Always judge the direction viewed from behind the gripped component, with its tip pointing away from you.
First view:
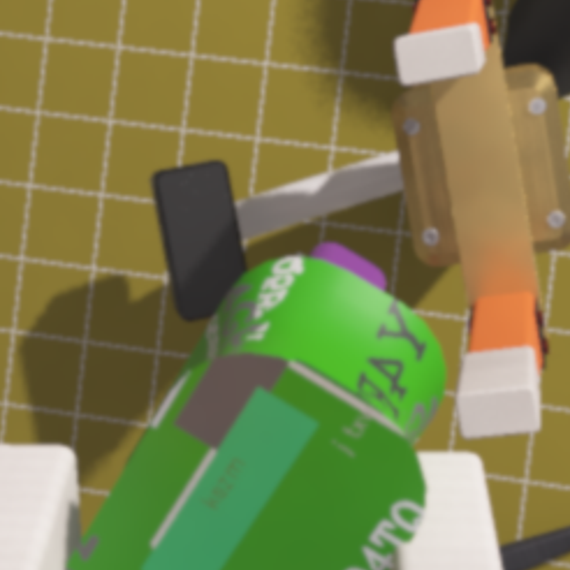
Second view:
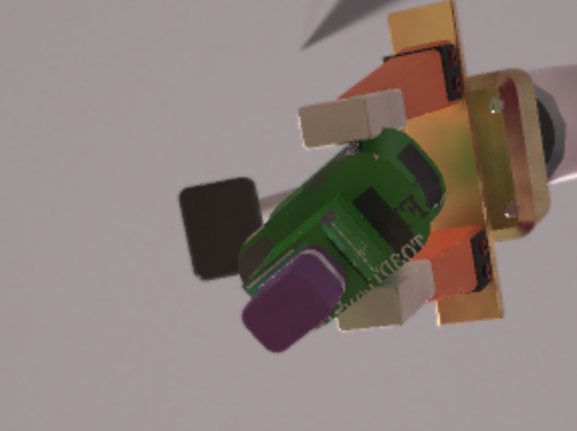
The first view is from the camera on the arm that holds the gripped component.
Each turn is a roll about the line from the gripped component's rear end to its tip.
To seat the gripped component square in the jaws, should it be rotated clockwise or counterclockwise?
Counterclockwise

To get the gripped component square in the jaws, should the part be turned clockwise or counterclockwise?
Counterclockwise

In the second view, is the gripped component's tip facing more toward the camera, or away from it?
Toward
